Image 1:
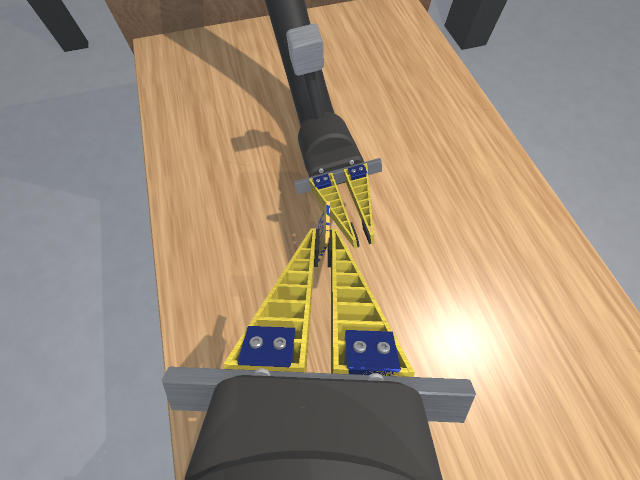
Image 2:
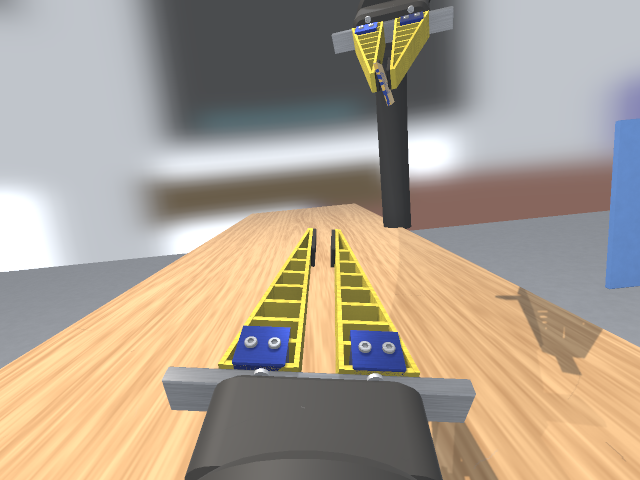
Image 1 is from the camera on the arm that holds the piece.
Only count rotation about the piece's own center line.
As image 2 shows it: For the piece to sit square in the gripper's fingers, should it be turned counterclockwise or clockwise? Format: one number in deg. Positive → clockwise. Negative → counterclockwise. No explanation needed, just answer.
15

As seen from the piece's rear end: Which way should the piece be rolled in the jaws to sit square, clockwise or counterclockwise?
Counterclockwise

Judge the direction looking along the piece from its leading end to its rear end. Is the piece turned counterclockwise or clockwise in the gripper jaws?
Counterclockwise

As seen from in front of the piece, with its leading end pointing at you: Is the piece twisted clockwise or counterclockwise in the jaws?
Counterclockwise
